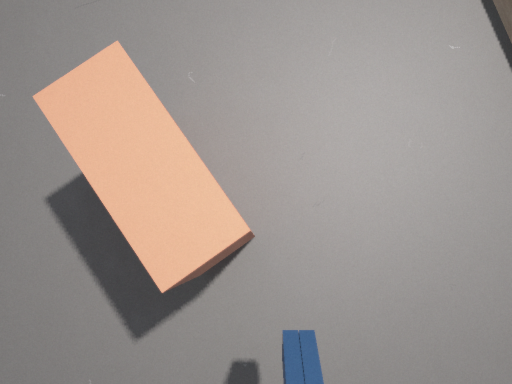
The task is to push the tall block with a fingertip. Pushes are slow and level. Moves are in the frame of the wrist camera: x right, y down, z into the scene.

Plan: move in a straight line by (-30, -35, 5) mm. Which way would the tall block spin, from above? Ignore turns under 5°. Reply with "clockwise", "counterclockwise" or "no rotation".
no rotation

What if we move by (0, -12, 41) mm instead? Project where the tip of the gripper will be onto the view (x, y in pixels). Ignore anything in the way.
(287, 275)

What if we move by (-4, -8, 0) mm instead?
(284, 314)

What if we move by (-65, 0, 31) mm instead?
(109, 312)

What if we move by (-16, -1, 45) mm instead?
(247, 300)
